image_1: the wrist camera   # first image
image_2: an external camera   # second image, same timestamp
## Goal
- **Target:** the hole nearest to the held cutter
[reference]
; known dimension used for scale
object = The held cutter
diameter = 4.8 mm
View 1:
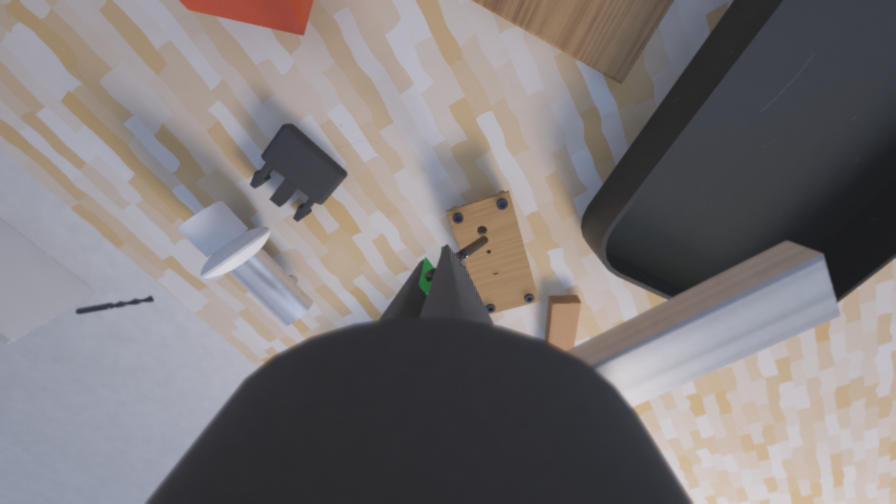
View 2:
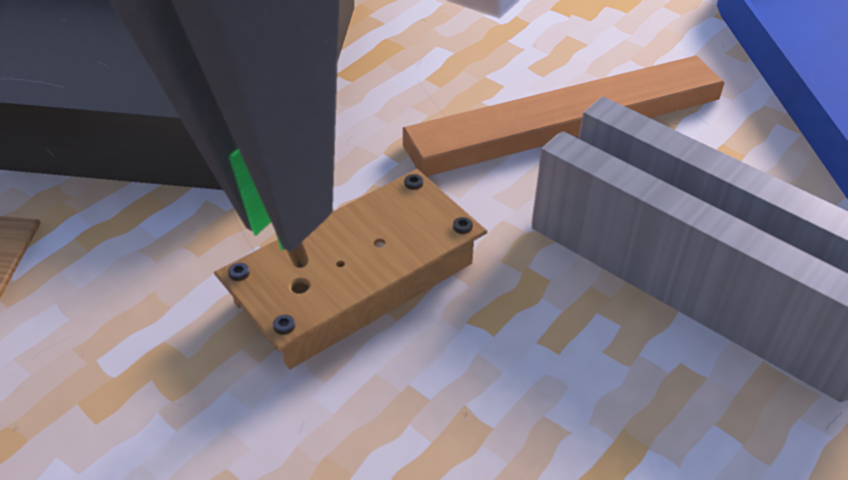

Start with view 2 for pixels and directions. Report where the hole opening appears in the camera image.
[299, 285]
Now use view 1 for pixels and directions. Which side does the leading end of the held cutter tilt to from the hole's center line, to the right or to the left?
right
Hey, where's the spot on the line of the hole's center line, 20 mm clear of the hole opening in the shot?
[484, 246]
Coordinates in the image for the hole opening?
[481, 230]
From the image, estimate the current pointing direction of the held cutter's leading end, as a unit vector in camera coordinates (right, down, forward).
[0.46, -0.28, 0.84]
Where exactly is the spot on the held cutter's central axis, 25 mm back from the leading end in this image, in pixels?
[464, 253]
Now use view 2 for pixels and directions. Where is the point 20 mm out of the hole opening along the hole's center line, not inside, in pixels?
[293, 237]
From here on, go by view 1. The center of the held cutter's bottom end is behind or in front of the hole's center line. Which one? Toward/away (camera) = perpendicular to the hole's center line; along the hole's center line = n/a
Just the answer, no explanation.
behind
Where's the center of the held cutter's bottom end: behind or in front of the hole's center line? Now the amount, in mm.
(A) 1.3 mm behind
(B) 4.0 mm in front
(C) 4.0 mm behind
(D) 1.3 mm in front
A
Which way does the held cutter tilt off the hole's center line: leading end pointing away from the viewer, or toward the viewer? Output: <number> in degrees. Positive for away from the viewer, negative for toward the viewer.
14
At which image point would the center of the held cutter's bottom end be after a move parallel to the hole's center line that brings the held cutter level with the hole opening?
[483, 232]
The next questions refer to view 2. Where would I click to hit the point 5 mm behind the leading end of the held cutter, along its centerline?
[298, 255]
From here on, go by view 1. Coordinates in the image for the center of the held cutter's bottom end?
[484, 239]
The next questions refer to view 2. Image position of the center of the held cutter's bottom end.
[300, 260]
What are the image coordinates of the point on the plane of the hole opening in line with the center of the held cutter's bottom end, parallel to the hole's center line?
[303, 282]
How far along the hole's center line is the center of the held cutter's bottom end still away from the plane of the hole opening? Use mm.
9.6 mm
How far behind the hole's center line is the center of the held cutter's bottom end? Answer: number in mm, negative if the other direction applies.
1.0
